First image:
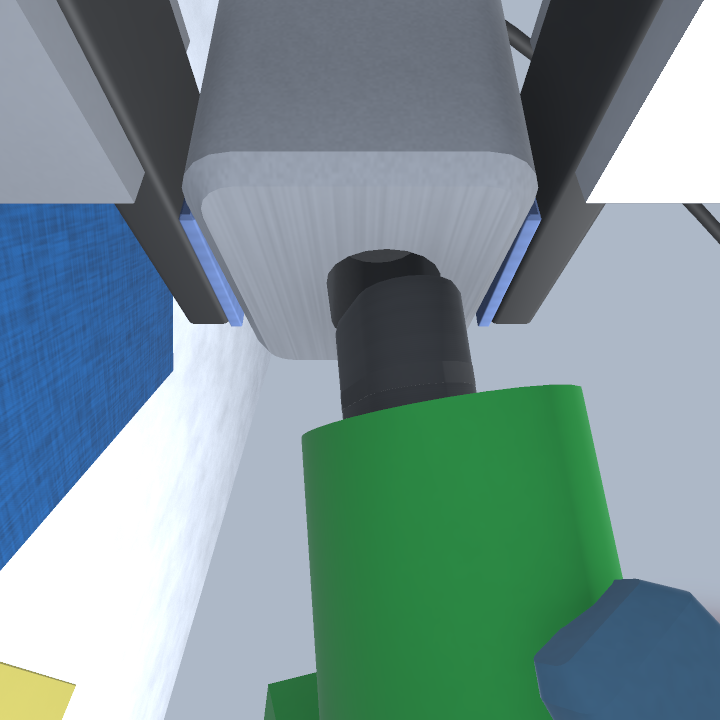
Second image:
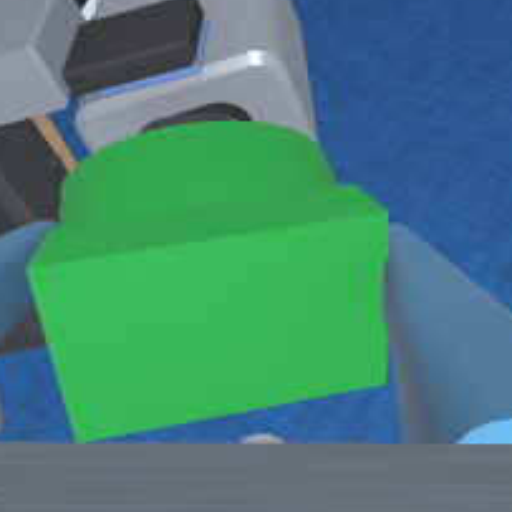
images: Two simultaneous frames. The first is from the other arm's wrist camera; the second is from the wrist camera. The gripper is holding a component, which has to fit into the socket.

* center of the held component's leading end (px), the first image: [391, 309]
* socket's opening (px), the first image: [381, 303]
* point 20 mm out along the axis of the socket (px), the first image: [384, 431]
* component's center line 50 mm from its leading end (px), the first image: [437, 693]
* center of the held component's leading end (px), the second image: [189, 140]
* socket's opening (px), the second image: [198, 137]
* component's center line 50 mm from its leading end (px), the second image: [213, 269]
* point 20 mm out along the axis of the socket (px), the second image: [198, 192]
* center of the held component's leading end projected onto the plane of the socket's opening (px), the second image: [189, 135]
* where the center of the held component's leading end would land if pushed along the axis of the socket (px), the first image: [391, 297]

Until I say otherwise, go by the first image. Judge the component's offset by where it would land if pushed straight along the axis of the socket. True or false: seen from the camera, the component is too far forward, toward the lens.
True

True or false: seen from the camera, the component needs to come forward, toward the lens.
False

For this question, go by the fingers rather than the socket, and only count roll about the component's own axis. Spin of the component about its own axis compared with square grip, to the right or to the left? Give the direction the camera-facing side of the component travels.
left

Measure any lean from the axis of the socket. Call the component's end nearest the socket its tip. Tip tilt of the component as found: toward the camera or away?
As found, the tip is tilted 9° toward the camera.

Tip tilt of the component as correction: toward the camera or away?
As correction, the tip should be tilted 9° away from the camera.

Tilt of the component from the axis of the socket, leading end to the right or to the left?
left

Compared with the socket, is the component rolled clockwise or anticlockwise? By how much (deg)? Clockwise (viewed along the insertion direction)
clockwise, 17°

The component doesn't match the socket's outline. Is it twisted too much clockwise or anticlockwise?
clockwise

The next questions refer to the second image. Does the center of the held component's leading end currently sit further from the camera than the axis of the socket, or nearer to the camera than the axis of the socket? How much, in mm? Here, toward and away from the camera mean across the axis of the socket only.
nearer, 0.6 mm
